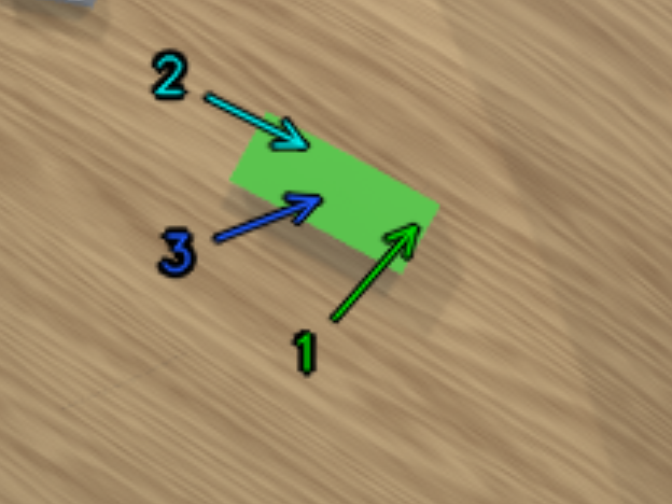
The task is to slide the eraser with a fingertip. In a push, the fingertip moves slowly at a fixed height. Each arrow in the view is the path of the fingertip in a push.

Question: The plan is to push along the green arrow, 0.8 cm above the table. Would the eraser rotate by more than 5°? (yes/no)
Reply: yes
